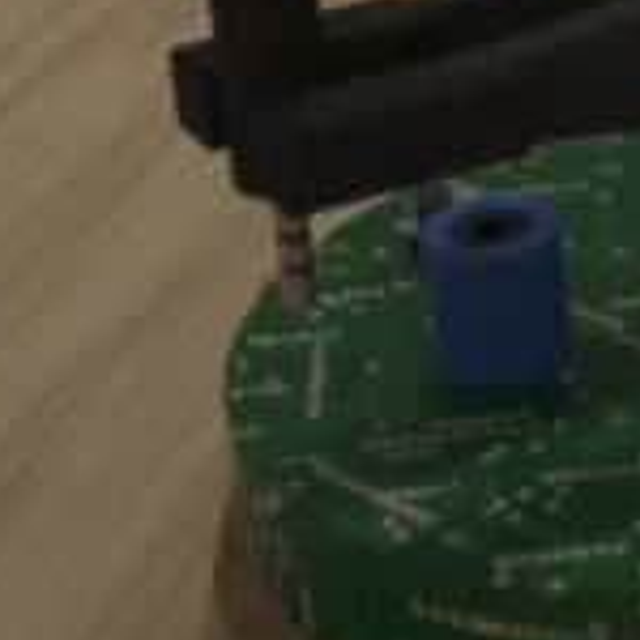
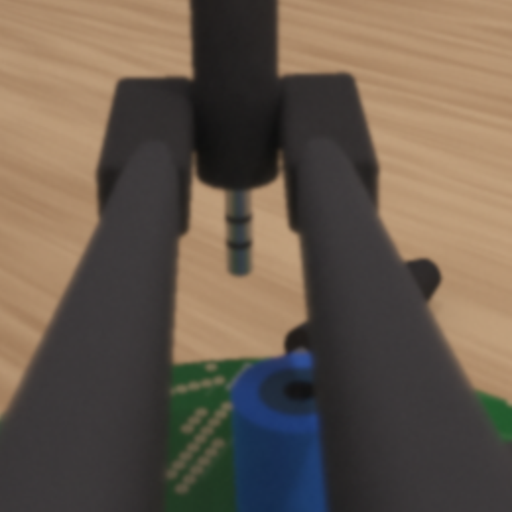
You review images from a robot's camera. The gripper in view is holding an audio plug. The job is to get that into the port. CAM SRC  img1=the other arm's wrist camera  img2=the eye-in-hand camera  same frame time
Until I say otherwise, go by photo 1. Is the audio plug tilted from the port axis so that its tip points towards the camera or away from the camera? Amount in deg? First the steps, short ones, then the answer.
Tip at (301, 306)
30 mm back along its center line: (267, 25)
If it were straight, that would be at (257, 30)
The difference has a component of 4.3 px away from the camera
At about 3.86 px/mm, that's 4.3 / 3.86 = 1.1 mm
Its top leans asin(1.1 / 30) = 2° that way, so its tip points towards the camera
So: towards, 2°

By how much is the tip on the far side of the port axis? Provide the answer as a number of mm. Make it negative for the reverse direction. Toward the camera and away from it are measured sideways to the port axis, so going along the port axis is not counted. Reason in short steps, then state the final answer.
Photo 1: tip at (301, 306), port at (489, 226)
Photo 2: tip at (239, 272), port at (300, 390)
Let g be the gap along the axis, d the offset away from photo 1's camera, and s the offset to the right in photo 1
s ≈ -20.3 mm
In photo 1 it looks -5.6 mm out along the axis: 0.89 g + 0.45 d + 0.02 s = -5.6
In photo 2 it looks -7.2 mm across the axis (right is positive): 0.94 d - 0.33 s = -7.2
Solving: g = 1.6 mm, d = -14.8 mm
So: -14.8
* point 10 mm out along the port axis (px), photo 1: (479, 141)
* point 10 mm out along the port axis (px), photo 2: (297, 307)
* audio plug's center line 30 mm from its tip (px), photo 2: (234, 50)
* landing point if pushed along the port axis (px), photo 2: (240, 284)
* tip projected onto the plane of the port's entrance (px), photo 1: (303, 320)

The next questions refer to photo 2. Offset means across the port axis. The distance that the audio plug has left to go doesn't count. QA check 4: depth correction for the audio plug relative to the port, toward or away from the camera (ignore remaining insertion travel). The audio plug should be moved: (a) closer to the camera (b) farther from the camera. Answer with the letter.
a

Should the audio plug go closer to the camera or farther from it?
Closer
